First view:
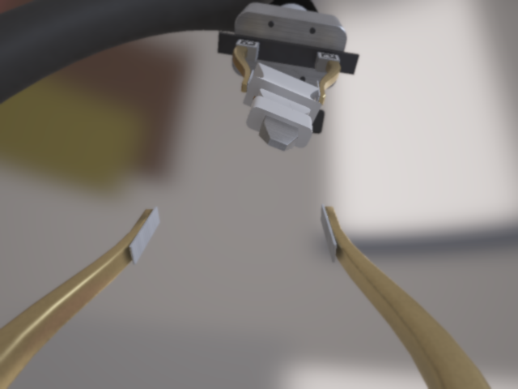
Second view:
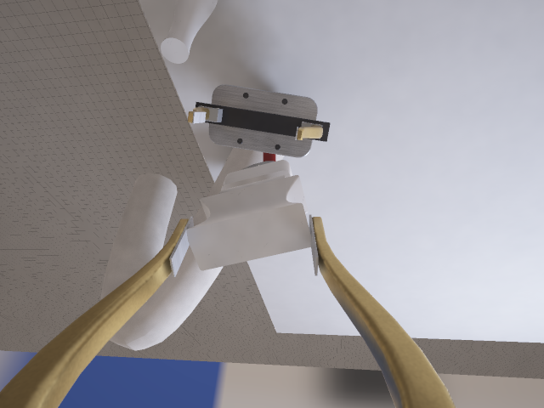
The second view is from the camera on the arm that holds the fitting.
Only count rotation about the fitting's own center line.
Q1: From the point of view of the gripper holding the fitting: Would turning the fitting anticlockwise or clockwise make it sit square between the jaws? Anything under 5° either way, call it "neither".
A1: Clockwise

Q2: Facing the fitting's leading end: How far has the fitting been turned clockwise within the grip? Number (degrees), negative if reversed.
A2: 13

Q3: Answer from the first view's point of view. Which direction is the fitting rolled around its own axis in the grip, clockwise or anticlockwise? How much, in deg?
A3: Clockwise, 13°

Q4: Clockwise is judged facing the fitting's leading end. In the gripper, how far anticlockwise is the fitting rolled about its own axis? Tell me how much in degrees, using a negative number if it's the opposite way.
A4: -13
